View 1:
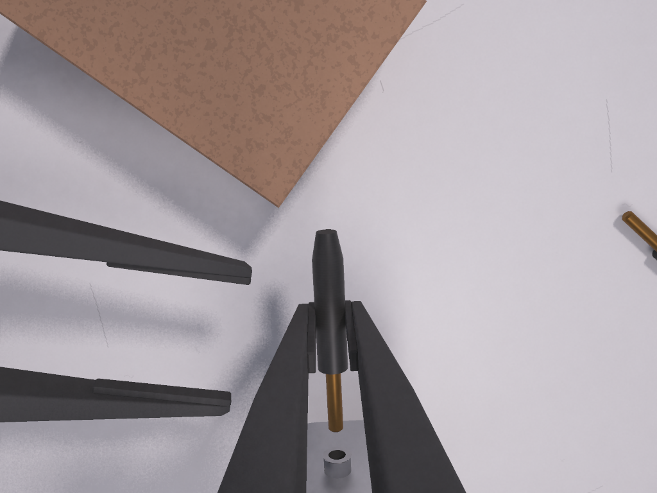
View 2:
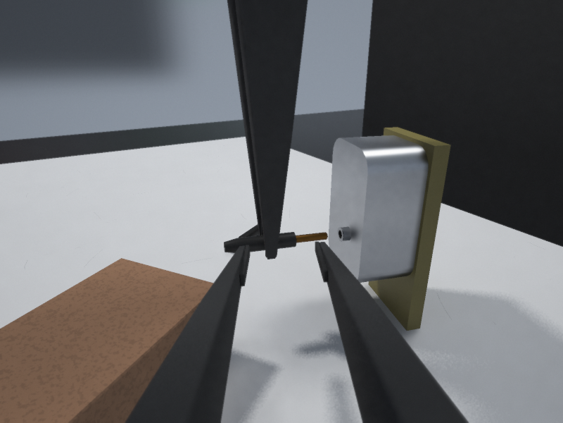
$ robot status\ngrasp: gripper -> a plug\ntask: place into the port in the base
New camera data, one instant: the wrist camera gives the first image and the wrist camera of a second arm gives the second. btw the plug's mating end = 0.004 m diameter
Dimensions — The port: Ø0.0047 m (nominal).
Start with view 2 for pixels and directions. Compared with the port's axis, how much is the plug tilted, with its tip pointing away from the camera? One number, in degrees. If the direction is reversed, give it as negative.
0
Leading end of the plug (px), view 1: [336, 429]
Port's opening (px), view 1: [337, 454]
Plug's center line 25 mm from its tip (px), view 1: [331, 342]
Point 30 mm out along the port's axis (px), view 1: [332, 352]
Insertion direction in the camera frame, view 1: [0.04, 0.97, 0.26]
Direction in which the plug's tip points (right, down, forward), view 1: [0.05, 0.97, 0.26]
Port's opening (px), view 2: [340, 234]
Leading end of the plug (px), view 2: [326, 235]
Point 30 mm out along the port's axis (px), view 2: [286, 240]
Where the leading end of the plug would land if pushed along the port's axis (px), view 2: [340, 234]
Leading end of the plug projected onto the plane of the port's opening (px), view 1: [337, 455]
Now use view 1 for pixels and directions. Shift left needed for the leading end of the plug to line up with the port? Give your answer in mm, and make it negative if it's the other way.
0.0
